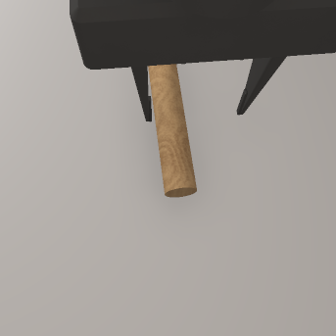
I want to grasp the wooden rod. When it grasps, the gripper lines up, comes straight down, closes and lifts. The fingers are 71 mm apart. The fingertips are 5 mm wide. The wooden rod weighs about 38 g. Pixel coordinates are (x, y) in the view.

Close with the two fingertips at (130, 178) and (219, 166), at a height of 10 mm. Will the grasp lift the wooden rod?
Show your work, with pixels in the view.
Way in: clear.
The fingers overlap it by 15 mm from their tips.
Width at the pads: 25 mm
Once gripped, the pads press on it head-on.
Weight: about 38 g
Center of mass: (169, 116), 48 mm horizontally from the middle of where it's gripped
The pads can hold that.
Answer: Yes
